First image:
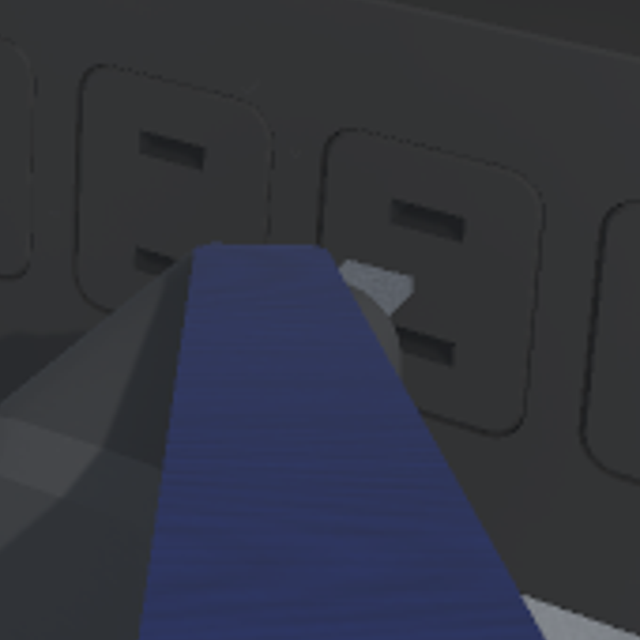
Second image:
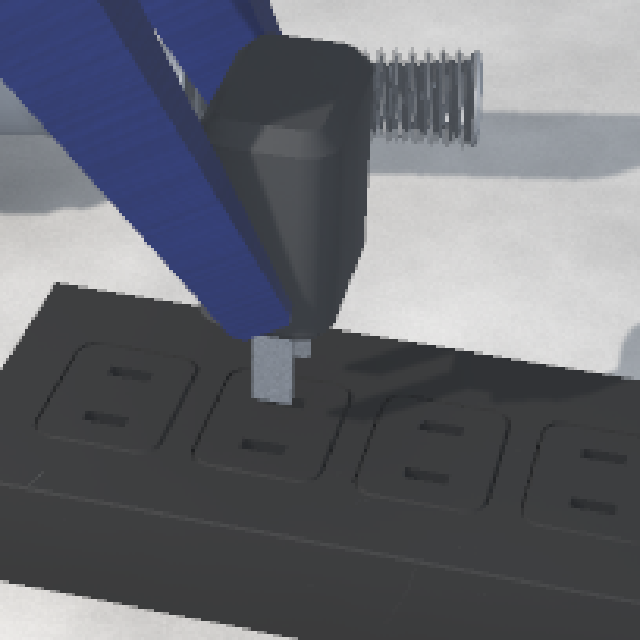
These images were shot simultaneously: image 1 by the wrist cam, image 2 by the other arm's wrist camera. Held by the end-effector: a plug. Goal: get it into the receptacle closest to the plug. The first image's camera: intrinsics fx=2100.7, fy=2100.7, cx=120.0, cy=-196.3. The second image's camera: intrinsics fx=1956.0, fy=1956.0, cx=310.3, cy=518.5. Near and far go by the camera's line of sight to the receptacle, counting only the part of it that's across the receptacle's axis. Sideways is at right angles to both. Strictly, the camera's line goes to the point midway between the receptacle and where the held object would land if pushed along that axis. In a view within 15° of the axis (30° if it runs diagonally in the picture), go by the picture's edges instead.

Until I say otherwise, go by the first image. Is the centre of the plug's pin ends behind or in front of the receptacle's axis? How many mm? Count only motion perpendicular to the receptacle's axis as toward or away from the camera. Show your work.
The first image: tip at (378,339), receptacle at (421,282)
The second image: tip at (281,376), receptacle at (273,423)
Let g be the gap along the axis, d the offset away from the first image's camera, and s the offset to the right in the first image
s ≈ 0.6 mm
In the first image it looks 6.4 mm out along the axis: 0.56 g + 0.83 d = 6.4
In the second image it looks 7.6 mm out along the axis: 0.78 g + 0.41 d + 0.46 s = 7.6
Solving: g = 8.3 mm, d = 2.1 mm
Answer: 2.1 mm behind

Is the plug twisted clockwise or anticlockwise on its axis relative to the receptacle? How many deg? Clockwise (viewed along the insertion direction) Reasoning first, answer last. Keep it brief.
Across its tip, its midline runs from (346,329) to (410,348)
Matched to the receptacle, that would run from (346,329) to (410,349)
So it's rolled about 1° anticlockwise
Answer: 1° anticlockwise

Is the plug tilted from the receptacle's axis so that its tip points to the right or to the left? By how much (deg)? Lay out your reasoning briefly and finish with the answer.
Tip at (378,339)
30 mm back along its center line: (220,501)
If it were straight, that would be at (223,502)
The difference has a component of 2.5 px to the left
At about 13.27 px/mm, that's 2.5 / 13.27 = 0.2 mm
Its tail end leans asin(0.2 / 30) = 0° that way
Answer: 0°

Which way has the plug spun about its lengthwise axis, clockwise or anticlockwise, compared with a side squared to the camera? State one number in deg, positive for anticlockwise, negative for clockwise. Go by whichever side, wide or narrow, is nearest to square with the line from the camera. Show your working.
Across its tip, its midline runs from (346,329) to (410,348)
Square to the camera, that would run from (352,313) to (403,364)
So it's rolled about 35° anticlockwise
Answer: 35

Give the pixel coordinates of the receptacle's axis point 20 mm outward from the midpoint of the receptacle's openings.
(331,377)

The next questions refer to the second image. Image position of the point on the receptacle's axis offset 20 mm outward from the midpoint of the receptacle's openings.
(274,323)

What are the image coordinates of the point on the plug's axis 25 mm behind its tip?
(284,246)

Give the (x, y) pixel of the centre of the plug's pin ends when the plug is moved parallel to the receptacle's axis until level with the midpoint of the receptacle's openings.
(281,416)

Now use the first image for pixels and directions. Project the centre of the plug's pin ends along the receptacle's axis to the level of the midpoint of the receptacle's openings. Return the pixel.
(413,302)

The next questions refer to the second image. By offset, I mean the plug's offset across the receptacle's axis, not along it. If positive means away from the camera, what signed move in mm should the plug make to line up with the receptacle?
-1.9 mm

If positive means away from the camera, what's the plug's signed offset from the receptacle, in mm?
+1.9 mm
